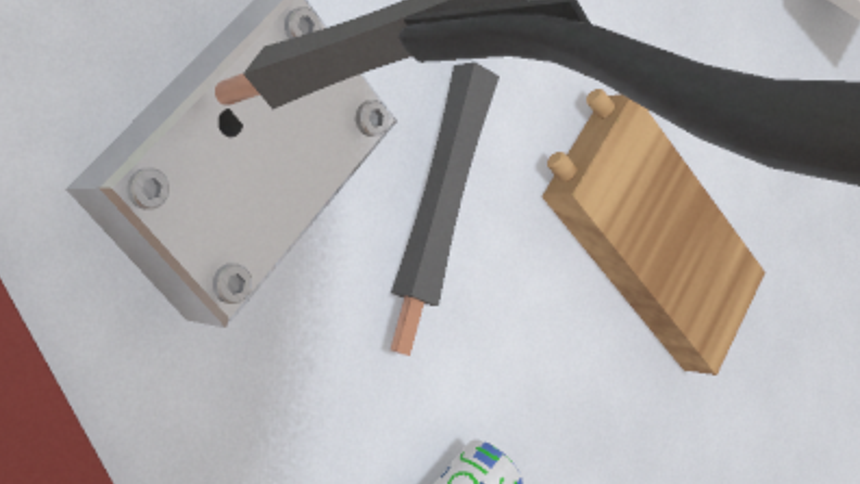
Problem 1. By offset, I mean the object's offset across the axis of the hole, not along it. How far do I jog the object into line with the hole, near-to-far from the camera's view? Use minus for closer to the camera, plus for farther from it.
+3.3 mm
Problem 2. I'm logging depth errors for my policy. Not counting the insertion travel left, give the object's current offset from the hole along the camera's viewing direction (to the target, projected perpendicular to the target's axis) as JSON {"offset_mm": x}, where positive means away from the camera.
{"offset_mm": -3.3}
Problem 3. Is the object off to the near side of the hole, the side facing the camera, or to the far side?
near
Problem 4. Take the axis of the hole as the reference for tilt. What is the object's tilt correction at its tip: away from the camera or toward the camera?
The tip needs 10.4° away from the camera.
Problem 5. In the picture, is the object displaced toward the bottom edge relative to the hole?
No
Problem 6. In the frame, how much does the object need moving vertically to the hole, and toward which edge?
5.2 mm, toward the bottom edge
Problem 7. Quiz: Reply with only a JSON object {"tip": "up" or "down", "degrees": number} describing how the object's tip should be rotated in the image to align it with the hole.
{"tip": "up", "degrees": 7.0}
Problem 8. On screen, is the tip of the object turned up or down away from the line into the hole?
down
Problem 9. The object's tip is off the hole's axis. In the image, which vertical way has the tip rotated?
Down
